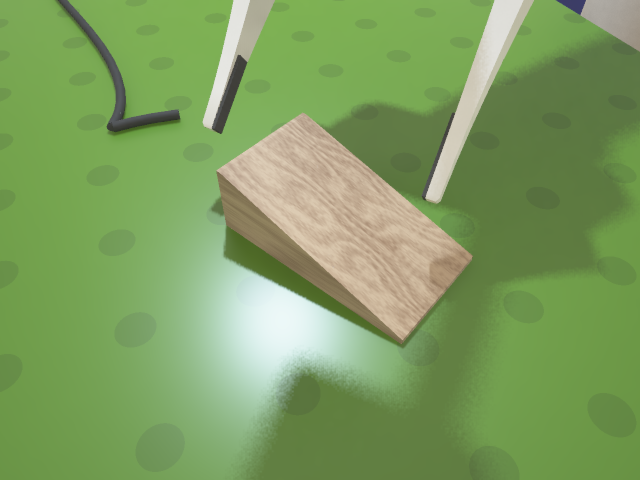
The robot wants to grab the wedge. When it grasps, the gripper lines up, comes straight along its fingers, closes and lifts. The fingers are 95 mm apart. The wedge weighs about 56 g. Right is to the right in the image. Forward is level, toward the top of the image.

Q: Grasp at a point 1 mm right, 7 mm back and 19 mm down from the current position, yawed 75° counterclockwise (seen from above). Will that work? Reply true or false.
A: true
